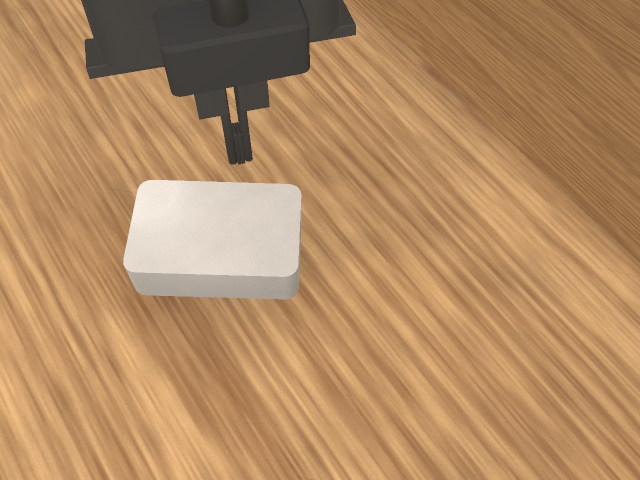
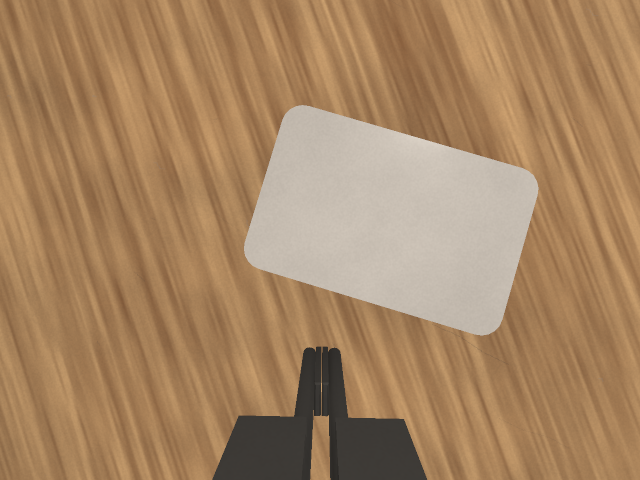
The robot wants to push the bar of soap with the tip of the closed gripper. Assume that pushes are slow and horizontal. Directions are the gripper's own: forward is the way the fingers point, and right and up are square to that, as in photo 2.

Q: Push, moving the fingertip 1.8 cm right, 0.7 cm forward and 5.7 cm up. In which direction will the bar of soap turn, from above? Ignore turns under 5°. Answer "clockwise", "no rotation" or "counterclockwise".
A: clockwise

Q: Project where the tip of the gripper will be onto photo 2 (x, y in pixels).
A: [375, 196]

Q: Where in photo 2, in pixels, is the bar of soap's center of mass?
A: [382, 222]

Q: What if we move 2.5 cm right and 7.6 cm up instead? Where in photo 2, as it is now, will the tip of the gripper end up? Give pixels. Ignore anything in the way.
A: [401, 134]

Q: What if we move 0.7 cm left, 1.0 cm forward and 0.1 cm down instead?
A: [302, 348]
